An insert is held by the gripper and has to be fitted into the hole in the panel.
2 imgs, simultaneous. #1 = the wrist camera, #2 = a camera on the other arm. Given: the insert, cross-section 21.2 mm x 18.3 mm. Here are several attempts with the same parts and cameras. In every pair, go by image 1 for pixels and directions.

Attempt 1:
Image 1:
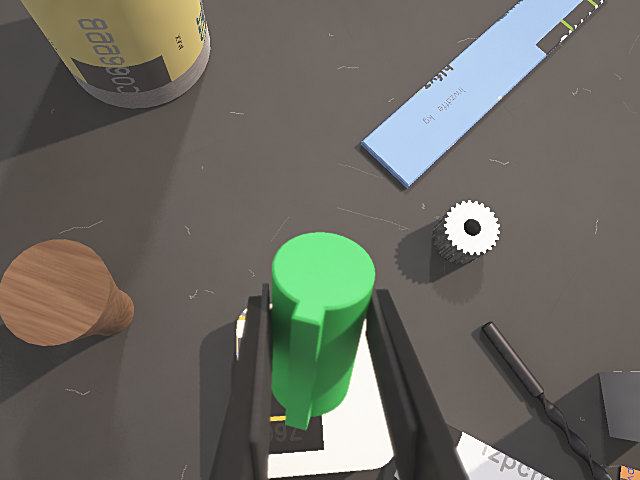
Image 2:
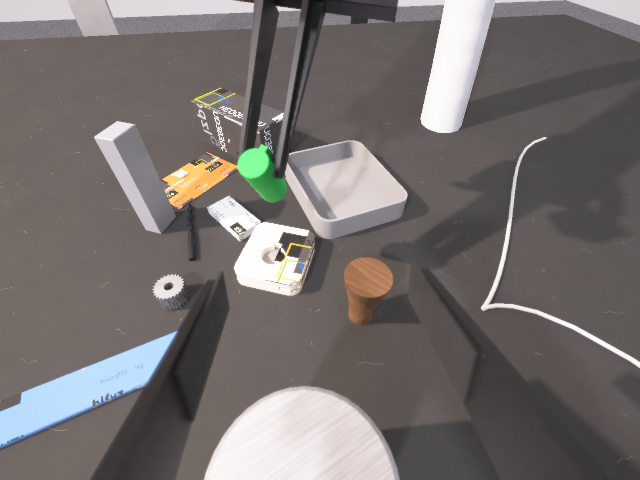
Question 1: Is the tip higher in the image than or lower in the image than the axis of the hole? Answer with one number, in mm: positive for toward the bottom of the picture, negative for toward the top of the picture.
+3.2
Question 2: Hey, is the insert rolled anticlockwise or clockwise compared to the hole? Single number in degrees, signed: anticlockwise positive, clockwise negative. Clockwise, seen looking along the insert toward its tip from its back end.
-20
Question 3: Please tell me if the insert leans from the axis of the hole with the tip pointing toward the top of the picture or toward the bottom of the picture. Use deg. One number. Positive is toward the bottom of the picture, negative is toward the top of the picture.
+30

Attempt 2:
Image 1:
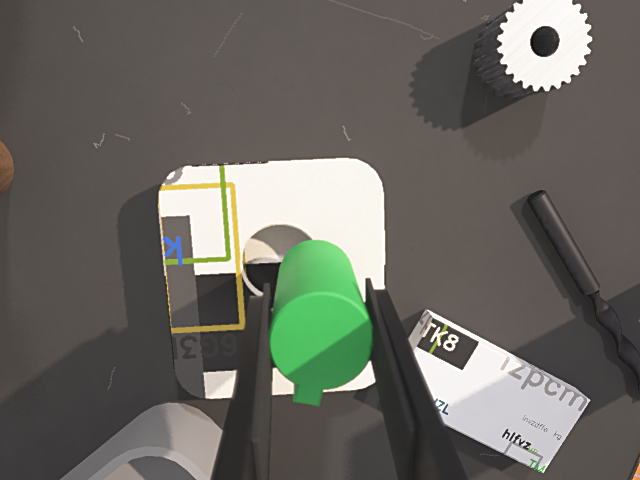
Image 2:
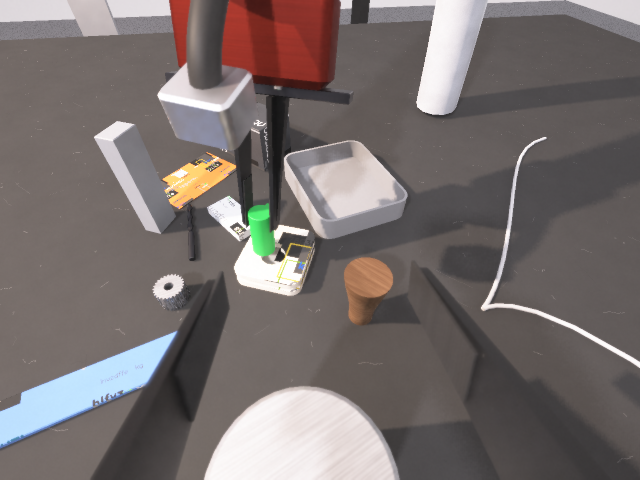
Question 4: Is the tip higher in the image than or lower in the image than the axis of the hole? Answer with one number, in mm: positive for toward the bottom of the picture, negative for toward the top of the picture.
+2.3
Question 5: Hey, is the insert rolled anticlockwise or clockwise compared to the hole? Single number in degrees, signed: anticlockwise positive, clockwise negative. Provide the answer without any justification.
-15
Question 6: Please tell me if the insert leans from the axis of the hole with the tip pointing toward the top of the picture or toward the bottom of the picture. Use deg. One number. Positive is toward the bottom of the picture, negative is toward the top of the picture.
-4

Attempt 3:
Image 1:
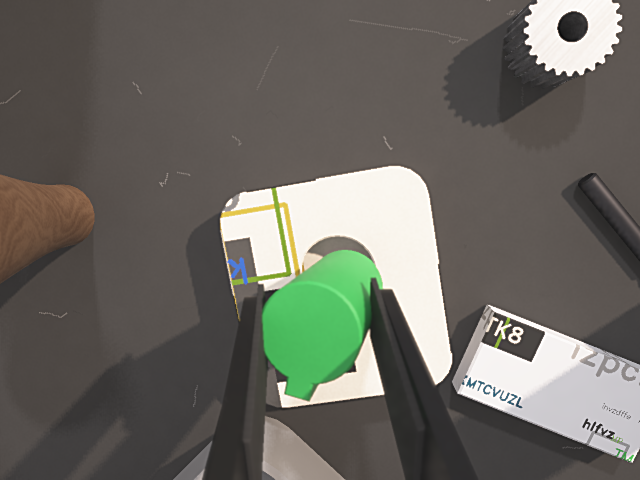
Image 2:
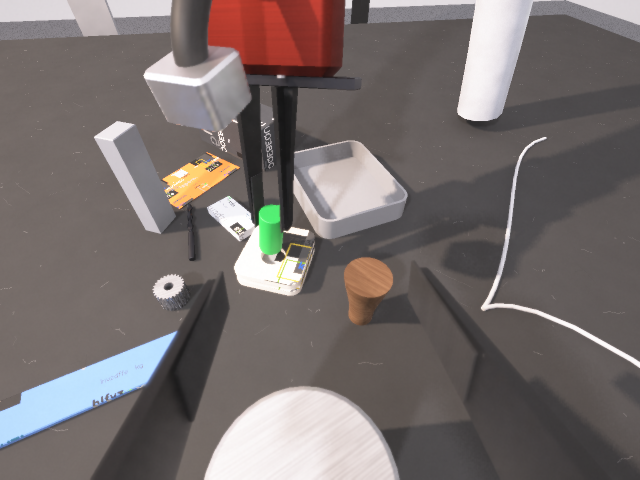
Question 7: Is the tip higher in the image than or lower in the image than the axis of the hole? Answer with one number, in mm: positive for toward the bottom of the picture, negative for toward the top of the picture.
+1.4
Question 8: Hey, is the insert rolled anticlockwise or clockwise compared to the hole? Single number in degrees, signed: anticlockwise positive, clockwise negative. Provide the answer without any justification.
-21
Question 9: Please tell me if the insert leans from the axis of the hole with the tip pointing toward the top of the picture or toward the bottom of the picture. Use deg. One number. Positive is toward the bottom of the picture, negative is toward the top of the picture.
0
